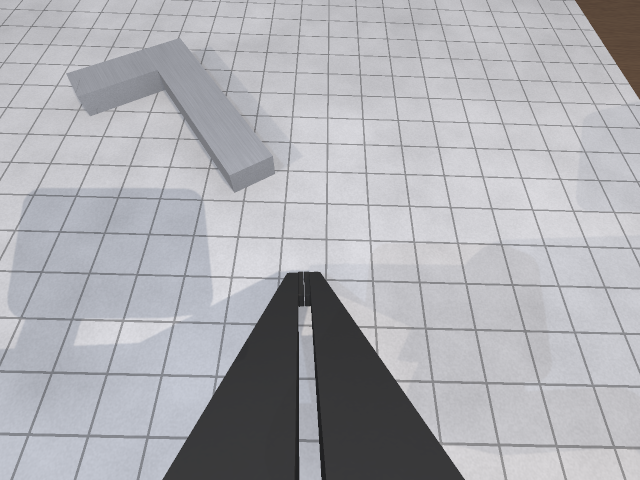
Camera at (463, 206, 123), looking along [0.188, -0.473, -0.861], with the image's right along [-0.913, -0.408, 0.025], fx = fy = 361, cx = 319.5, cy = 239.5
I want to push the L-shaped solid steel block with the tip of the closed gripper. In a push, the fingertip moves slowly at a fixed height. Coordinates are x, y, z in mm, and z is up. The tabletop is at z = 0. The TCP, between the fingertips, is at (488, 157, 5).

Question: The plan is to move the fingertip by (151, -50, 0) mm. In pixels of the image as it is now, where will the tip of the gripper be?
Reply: (73, 78)

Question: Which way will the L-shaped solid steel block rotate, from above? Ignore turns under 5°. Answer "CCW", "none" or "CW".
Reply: CW

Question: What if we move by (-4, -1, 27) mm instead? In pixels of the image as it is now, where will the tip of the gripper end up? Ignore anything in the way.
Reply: (317, 239)

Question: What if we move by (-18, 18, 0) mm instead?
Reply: (329, 344)

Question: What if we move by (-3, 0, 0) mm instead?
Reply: (310, 279)
